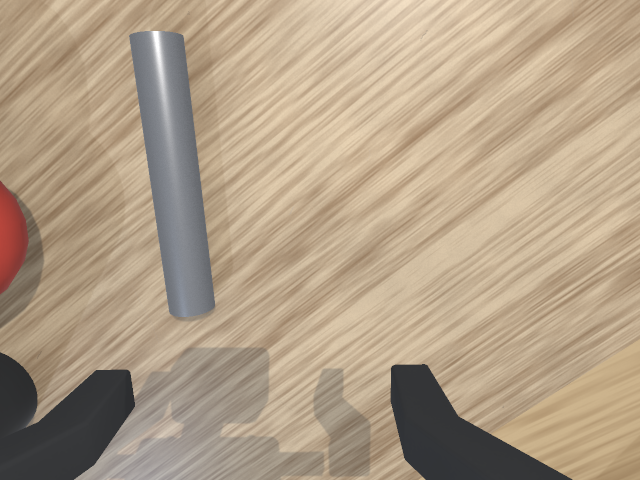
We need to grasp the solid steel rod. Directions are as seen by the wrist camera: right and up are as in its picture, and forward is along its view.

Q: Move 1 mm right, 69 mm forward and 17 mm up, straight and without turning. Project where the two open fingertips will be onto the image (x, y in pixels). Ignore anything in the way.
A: [204, 292] and [366, 289]

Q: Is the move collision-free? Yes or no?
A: Yes

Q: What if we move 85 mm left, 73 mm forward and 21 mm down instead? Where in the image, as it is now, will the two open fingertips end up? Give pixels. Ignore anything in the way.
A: [7, 380] and [164, 377]

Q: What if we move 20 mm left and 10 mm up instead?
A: [57, 351] and [314, 346]
